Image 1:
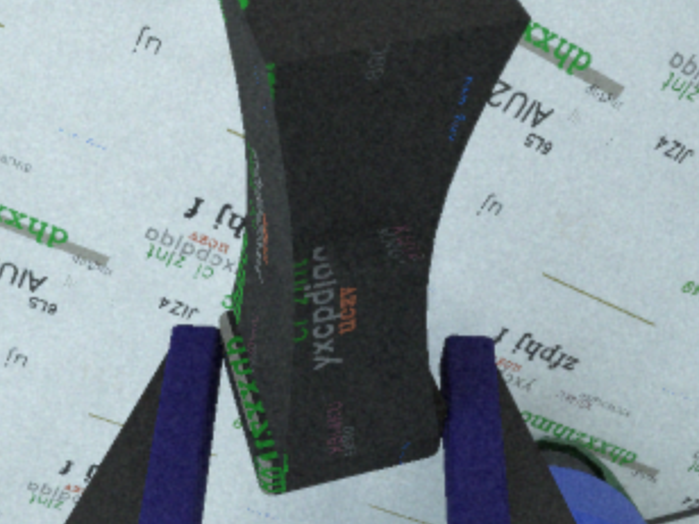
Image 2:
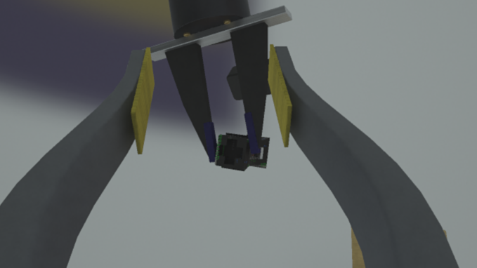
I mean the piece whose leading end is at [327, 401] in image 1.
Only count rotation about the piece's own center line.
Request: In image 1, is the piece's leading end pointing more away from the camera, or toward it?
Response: Away

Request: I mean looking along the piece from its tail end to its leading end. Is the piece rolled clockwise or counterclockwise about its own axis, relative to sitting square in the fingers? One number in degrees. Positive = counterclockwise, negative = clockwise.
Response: 19

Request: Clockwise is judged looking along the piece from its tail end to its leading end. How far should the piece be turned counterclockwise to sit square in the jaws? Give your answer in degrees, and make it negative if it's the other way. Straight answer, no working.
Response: -19

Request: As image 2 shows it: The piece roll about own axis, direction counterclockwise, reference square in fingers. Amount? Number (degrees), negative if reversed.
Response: -19

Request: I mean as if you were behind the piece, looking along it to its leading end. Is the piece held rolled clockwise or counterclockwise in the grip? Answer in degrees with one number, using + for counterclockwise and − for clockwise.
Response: 19
